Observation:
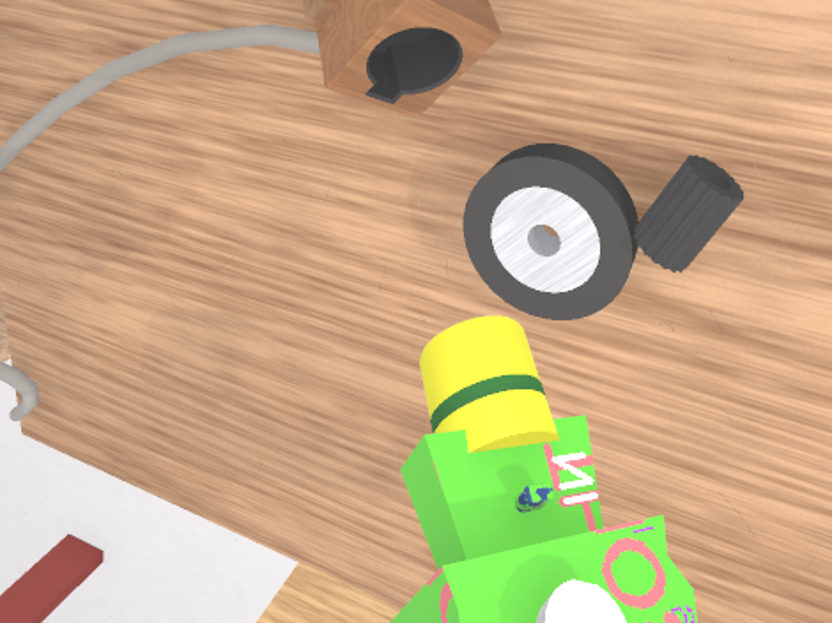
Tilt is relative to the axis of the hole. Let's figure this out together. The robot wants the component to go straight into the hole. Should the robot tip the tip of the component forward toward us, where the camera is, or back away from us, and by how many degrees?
Forward toward us, 8 degrees.
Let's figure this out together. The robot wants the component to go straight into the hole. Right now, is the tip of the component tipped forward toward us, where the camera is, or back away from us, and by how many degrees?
Back away from us, 8 degrees.
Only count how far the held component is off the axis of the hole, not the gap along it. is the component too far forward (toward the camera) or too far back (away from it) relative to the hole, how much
too far back, 5.5 mm
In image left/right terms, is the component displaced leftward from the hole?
Yes
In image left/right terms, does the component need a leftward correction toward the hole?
No
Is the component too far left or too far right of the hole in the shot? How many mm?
Left, 2.8 mm
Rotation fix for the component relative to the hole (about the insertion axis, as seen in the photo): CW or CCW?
CW
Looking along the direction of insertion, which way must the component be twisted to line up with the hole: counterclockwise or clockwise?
clockwise
